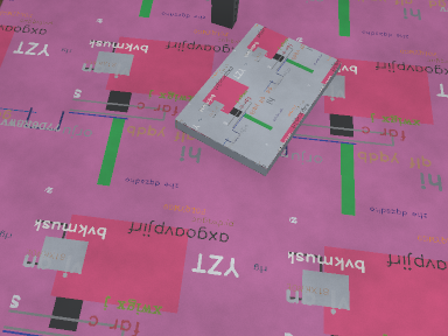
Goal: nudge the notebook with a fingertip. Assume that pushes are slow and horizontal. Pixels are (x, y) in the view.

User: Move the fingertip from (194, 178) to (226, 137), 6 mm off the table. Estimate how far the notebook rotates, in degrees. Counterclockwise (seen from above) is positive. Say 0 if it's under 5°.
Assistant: 0

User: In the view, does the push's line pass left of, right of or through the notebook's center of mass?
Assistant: Through it

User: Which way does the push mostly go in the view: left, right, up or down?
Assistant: up
